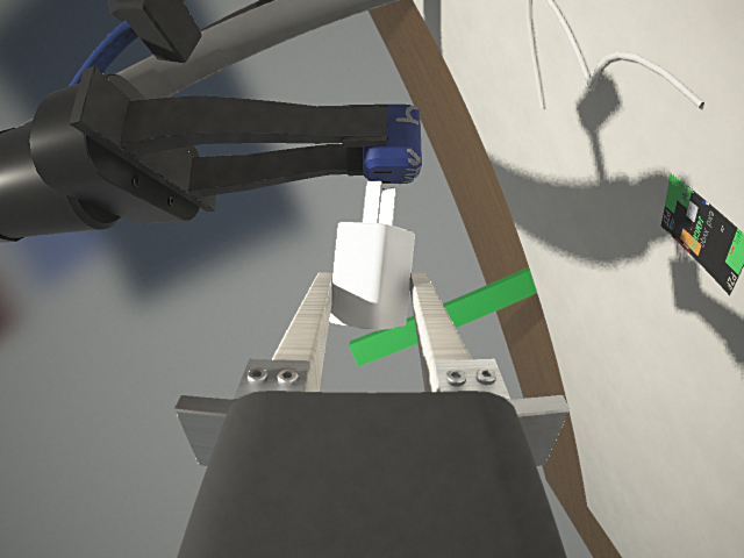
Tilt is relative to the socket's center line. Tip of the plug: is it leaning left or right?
Right.

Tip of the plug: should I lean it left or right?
Left.

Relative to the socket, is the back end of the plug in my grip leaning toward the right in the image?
No

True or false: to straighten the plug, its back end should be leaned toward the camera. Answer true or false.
true

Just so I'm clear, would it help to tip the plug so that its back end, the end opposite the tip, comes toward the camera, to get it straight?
Yes
